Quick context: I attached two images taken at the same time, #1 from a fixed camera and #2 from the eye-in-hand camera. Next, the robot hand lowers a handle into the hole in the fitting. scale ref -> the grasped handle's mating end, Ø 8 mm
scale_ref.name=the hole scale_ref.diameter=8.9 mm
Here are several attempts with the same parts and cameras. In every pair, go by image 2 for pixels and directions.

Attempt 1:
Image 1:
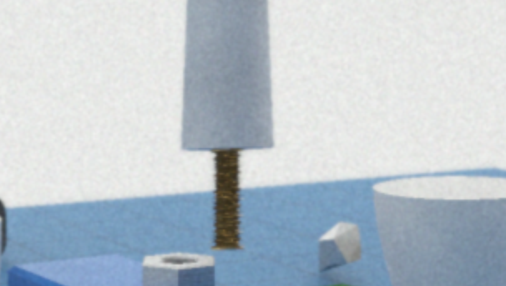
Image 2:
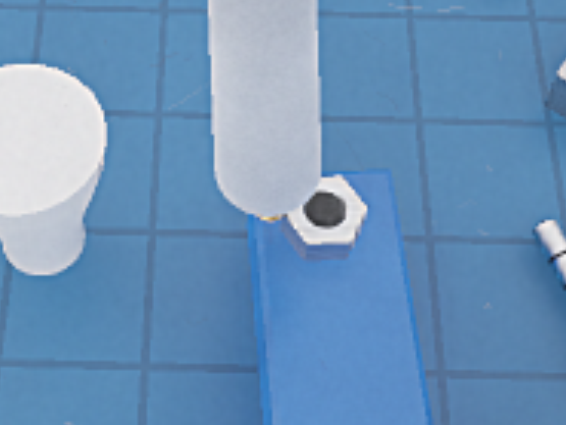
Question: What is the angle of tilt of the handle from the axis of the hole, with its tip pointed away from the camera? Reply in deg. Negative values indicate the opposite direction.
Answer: 9

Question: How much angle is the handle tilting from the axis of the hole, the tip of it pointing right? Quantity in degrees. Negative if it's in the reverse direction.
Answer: 2

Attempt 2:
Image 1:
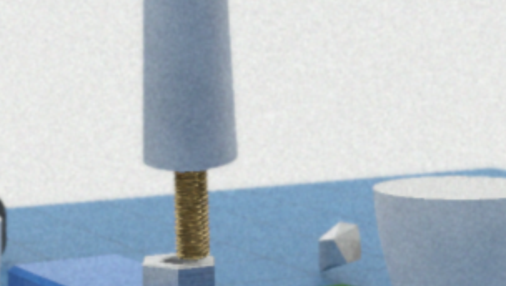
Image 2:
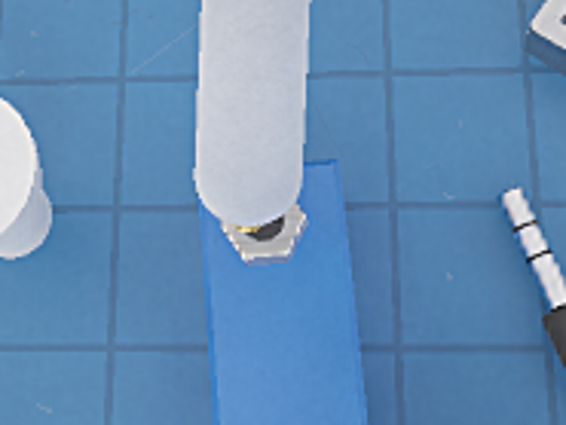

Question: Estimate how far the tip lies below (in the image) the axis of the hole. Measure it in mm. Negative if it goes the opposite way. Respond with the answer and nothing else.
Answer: -1

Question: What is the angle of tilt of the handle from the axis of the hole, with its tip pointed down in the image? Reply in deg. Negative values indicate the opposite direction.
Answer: 8

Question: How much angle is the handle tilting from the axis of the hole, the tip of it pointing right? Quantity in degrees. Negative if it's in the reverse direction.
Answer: -6

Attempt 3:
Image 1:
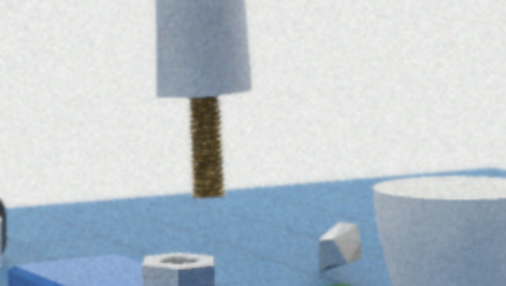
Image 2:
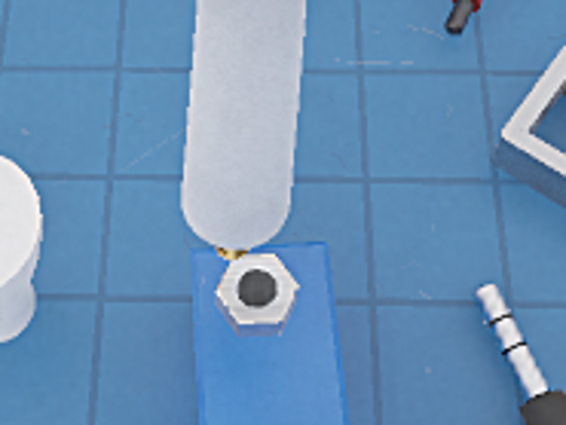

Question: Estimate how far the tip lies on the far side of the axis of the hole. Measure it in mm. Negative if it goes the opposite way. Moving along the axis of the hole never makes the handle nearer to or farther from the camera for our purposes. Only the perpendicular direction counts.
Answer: 4

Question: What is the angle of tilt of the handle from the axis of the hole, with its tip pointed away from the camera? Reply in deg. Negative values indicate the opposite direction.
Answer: 2

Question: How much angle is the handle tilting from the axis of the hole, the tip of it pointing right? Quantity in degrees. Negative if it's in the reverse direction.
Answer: -2
